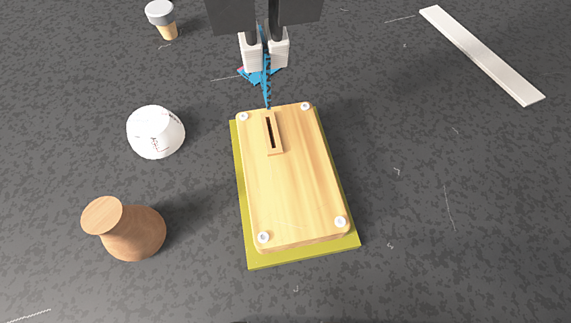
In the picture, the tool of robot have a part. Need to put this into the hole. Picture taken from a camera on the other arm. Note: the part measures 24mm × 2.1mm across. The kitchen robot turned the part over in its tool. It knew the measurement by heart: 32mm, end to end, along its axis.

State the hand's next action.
Swing the part's tail end 2.8 degrees left and 3.1 degrees towards the camera, pivoting on its leading end. Move the part 1.3 mm right and 4.4 mm towards the camera. Then push it straight in.
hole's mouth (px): (270,131)
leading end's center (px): (265,93)
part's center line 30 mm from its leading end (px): (263,44)
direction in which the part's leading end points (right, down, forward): [-0.04, 0.53, 0.85]
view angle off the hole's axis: 35.3 degrees
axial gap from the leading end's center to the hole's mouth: 29.1 mm
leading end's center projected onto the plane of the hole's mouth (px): (268,125)
